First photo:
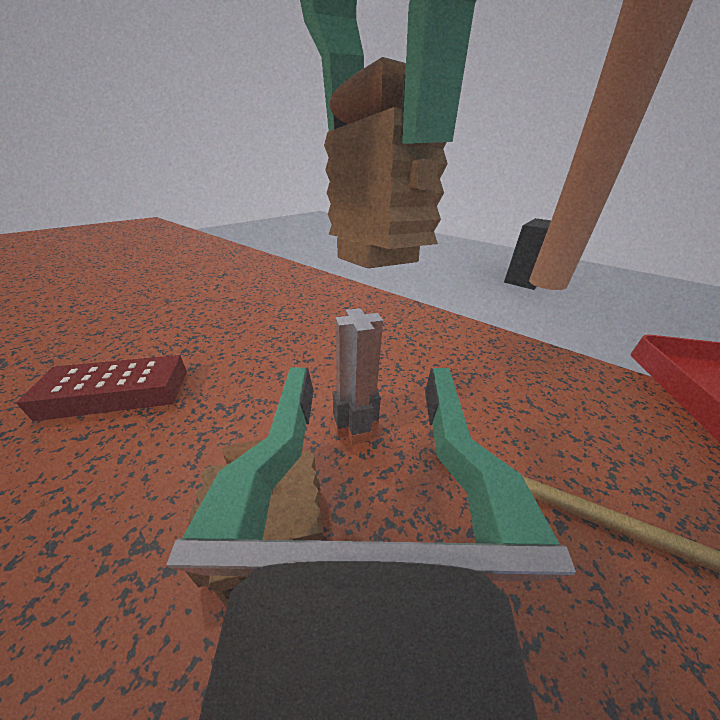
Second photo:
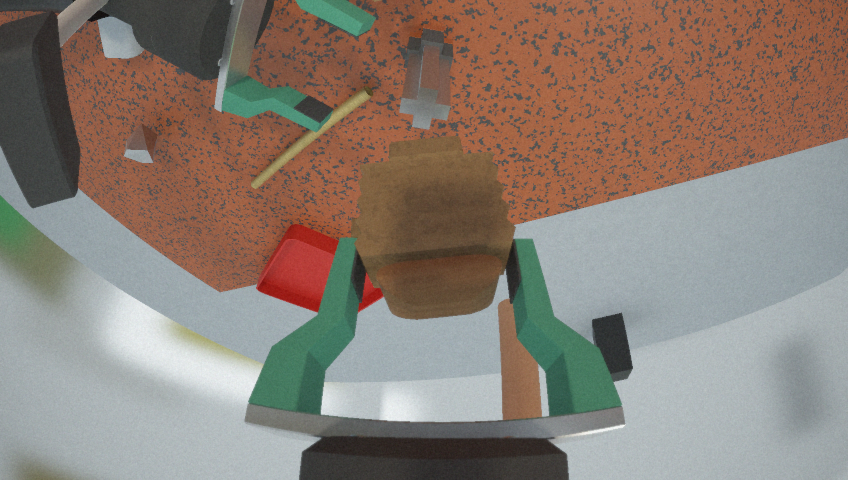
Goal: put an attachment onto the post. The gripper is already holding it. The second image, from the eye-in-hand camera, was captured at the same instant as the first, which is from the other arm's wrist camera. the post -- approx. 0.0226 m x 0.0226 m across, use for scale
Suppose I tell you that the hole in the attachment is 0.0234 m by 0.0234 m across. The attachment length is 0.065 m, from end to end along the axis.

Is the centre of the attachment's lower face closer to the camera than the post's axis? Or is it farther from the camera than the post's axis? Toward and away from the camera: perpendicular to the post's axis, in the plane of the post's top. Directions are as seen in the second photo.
Farther
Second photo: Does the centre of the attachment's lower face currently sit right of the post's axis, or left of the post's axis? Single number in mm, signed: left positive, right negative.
-2.4
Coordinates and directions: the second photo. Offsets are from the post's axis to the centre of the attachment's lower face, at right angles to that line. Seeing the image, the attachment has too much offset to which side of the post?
The right
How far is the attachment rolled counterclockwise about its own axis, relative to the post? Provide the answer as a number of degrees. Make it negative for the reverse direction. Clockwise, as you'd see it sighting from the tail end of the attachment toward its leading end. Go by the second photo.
14.1
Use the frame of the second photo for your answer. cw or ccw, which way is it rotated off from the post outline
ccw
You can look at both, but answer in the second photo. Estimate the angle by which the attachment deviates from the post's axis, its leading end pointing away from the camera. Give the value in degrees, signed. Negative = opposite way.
-0.7
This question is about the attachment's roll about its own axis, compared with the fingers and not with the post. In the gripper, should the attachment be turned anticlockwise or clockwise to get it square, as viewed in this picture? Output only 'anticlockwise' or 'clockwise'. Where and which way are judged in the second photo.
clockwise
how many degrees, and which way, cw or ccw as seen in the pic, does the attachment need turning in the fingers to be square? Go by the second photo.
2.5° cw
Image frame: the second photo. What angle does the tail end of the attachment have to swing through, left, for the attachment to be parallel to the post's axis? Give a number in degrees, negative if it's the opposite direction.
6.4
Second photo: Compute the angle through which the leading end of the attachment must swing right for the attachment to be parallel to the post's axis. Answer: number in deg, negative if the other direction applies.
6.4
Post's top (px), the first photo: (359, 318)
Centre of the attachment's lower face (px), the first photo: (377, 259)
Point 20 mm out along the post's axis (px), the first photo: (360, 280)
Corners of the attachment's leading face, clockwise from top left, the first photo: (336, 257), (384, 252), (420, 261), (367, 268)
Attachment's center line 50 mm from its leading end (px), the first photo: (380, 122)
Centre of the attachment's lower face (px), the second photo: (426, 164)
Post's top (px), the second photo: (424, 109)
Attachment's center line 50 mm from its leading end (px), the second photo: (438, 269)
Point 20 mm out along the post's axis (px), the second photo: (422, 135)
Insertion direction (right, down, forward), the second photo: [0.03, -0.80, 0.60]
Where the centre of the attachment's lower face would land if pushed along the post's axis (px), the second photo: (428, 125)
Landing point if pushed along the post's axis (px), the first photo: (373, 314)
